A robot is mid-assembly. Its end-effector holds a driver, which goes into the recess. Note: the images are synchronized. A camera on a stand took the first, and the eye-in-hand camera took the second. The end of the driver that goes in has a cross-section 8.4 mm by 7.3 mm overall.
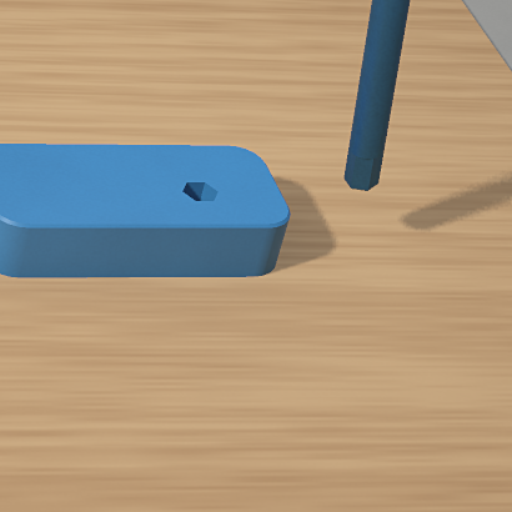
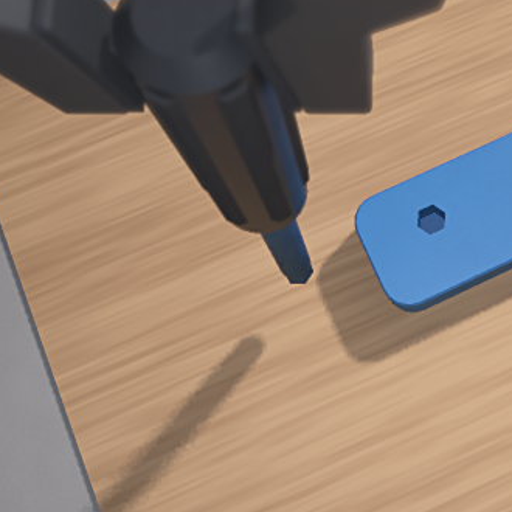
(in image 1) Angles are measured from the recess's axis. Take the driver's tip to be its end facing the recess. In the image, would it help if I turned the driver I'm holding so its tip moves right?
No
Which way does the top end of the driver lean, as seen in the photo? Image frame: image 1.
Left
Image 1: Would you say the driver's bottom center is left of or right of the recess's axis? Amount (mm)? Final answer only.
36.5 mm right
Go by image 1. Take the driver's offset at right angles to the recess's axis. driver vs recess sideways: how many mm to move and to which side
36.5 mm, left
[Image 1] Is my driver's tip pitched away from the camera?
Yes.
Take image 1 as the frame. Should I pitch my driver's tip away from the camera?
No.
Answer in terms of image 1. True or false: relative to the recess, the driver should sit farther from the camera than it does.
False
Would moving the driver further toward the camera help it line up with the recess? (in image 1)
Yes
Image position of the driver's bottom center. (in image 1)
[360, 182]
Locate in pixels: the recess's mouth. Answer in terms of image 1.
[200, 191]
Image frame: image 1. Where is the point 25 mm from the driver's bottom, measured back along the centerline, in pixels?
[375, 96]
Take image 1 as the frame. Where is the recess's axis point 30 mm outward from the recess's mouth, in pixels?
[227, 86]
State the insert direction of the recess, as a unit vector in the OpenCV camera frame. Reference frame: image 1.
[-0.11, 0.77, 0.63]
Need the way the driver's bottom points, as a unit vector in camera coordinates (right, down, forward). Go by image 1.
[0.03, 0.76, 0.65]
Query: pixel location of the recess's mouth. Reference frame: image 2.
[431, 219]
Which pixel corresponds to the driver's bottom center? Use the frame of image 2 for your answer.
[298, 271]
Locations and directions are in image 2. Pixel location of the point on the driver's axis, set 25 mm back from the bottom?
[288, 249]
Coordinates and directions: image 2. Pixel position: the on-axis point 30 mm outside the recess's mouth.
[424, 192]
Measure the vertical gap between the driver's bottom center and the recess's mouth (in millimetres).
3.8
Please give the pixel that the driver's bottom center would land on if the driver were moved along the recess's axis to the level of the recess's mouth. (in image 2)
[301, 273]
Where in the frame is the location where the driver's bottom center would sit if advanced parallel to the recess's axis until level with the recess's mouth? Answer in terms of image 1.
[356, 195]
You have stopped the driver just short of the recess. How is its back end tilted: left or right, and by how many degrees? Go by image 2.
Right, 7°
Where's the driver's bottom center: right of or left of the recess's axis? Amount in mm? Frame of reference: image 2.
36.7 mm left
